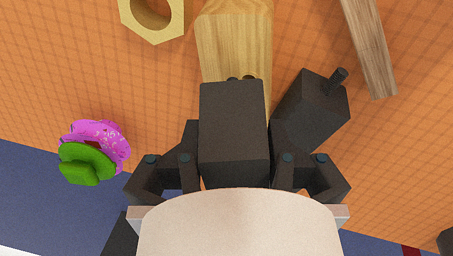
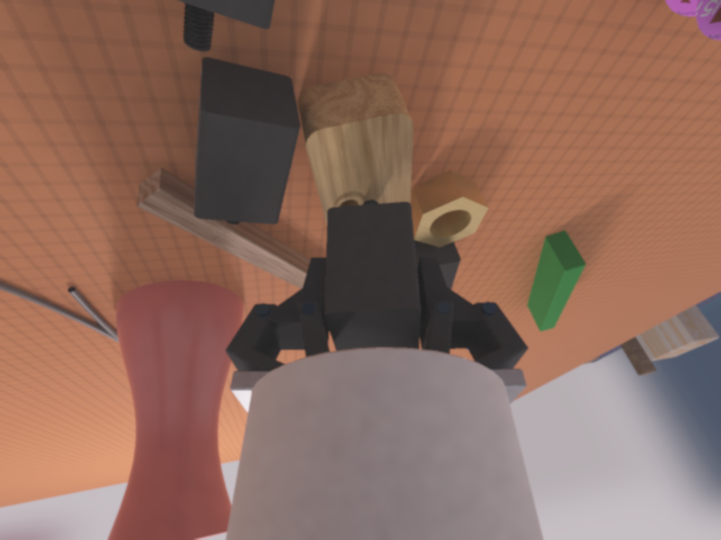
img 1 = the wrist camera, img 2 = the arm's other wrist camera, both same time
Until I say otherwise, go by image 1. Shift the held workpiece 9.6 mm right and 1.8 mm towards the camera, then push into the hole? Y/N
No. Tilt the held workpiece's back end 12° left and 4° towards the camera, pivoting on its tip. Then make that move, and guide it straight in.
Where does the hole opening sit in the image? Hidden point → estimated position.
(248, 81)
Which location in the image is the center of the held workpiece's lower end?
(232, 81)
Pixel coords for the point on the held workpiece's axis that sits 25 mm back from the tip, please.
(233, 111)
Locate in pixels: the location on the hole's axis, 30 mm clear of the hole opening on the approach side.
(241, 114)
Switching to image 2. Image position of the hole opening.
(349, 207)
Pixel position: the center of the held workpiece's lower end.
(370, 205)
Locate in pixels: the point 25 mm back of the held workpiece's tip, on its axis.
(372, 246)
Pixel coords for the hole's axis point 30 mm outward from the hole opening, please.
(363, 261)
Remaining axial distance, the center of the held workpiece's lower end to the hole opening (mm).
1.0 mm
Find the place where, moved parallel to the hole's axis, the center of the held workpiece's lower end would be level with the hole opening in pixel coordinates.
(370, 204)
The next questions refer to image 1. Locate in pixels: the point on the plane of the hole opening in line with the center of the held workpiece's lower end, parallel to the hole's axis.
(232, 80)
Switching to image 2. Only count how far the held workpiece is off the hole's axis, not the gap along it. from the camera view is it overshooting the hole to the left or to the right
to the right
